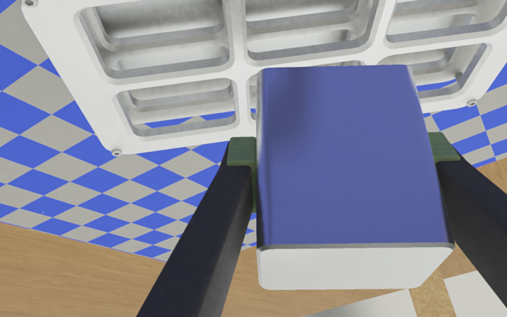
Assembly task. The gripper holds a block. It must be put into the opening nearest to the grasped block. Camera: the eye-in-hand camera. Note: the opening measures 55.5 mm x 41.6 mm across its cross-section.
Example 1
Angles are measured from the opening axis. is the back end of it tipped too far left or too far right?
left

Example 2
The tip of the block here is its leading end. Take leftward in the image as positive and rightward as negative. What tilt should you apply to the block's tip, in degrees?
7°

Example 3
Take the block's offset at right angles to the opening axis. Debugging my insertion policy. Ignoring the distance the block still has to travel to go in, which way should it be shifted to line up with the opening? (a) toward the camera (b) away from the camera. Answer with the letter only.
b

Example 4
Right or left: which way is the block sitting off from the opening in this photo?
left

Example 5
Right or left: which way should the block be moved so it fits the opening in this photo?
right

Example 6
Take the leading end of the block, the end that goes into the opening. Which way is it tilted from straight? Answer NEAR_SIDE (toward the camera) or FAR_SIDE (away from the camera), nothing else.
FAR_SIDE
